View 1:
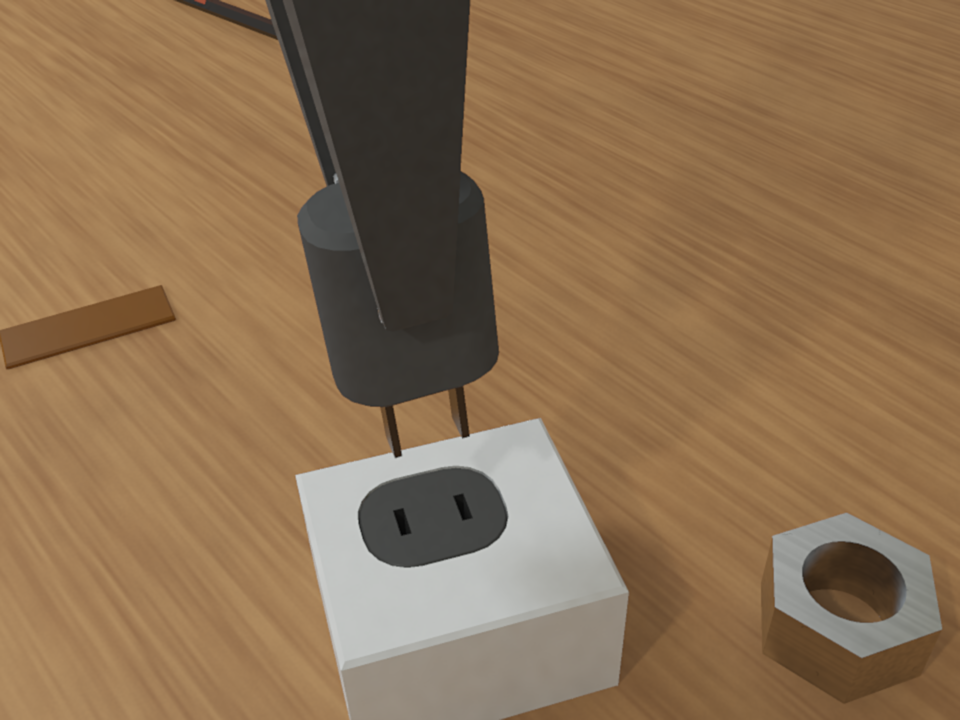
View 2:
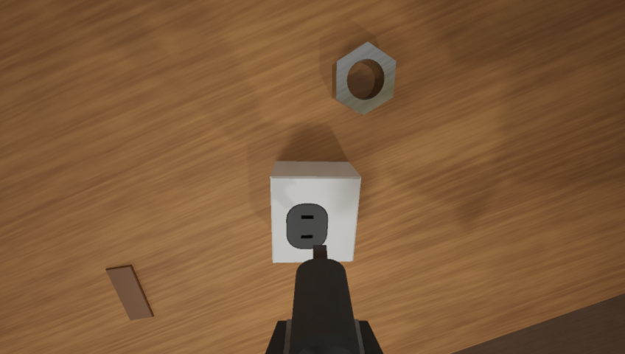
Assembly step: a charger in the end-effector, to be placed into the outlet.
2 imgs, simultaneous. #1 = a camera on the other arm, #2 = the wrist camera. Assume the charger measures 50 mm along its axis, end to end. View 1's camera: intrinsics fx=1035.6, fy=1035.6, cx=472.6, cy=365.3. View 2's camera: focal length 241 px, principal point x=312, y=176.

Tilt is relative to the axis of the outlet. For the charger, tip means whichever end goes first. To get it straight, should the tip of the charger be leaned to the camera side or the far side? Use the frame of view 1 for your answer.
Lean it 3° to the far side.
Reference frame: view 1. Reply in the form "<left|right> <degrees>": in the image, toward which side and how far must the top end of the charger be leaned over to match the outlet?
right 3
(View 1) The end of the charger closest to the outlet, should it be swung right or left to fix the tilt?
It should be swung left.
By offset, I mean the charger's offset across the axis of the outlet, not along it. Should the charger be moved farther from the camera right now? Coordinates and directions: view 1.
Yes
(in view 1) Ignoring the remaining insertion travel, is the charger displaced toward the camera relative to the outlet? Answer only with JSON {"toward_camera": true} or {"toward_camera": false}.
{"toward_camera": true}
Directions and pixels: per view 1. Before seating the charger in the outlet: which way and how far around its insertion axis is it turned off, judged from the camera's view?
counterclockwise 2°
